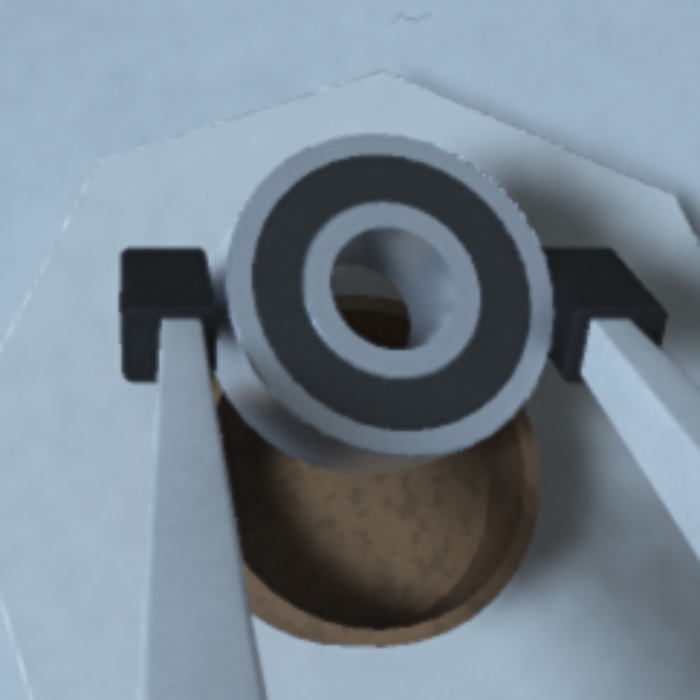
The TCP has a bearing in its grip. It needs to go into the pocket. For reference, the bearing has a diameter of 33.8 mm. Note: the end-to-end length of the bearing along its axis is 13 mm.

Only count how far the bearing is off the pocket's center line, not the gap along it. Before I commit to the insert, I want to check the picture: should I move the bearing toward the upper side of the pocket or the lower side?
Move it toward the lower side in the picture.
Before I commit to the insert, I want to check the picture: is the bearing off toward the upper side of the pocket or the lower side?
It's off toward the upper side in the picture.
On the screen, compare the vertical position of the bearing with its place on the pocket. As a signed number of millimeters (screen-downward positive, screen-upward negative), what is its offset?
-15.3 mm
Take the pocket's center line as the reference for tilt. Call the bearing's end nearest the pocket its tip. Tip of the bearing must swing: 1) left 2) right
2
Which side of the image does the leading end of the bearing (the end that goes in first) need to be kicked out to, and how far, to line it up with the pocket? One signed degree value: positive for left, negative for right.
-6°
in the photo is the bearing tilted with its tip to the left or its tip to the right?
left
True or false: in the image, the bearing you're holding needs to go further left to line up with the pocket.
False
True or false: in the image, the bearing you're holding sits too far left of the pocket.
True
